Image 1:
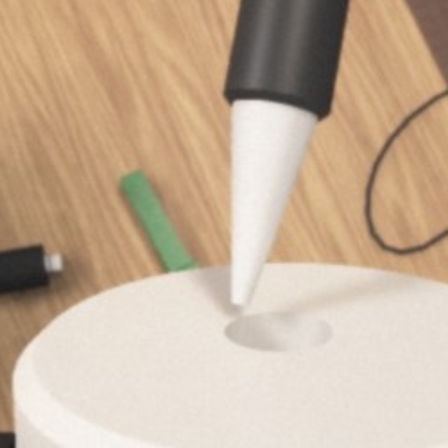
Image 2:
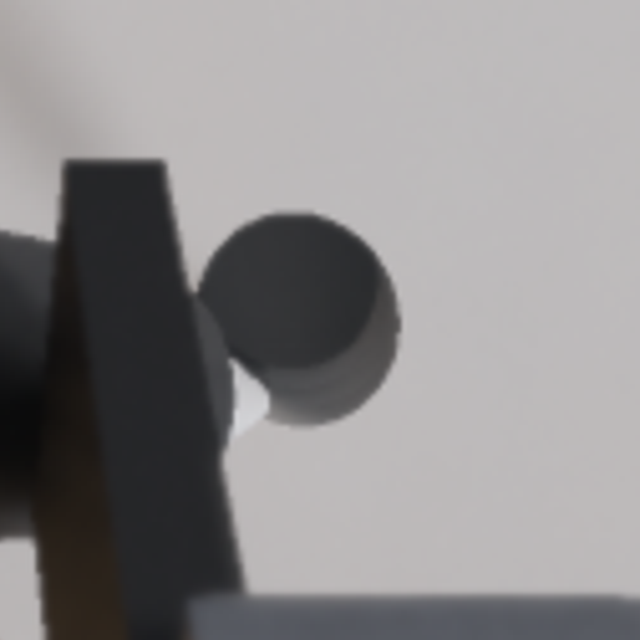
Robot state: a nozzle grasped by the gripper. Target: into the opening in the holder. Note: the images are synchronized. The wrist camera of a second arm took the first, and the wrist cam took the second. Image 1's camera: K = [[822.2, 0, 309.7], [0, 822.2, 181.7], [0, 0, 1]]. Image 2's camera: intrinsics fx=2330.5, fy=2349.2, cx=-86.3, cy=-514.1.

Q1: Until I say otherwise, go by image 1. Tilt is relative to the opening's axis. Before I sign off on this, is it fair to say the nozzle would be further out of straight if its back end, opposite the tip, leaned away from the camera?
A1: Yes
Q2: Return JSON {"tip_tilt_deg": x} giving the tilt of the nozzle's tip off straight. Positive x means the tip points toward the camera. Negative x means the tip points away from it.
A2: {"tip_tilt_deg": 17}
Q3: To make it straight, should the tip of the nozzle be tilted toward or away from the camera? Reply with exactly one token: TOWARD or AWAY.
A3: AWAY
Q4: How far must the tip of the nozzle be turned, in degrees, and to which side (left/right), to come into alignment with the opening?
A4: 10 degrees, right
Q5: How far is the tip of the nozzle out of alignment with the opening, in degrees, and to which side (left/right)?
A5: 10 degrees, left
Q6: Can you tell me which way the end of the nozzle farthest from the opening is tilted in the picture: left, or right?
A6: Right
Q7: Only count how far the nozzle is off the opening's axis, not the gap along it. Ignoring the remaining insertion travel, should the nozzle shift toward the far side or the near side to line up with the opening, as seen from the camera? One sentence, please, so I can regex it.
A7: It should shift toward the near side.
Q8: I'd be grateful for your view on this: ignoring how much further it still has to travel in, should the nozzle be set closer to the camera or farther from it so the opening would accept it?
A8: closer
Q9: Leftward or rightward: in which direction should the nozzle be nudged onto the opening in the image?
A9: Rightward
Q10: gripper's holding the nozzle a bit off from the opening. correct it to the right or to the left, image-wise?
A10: to the right
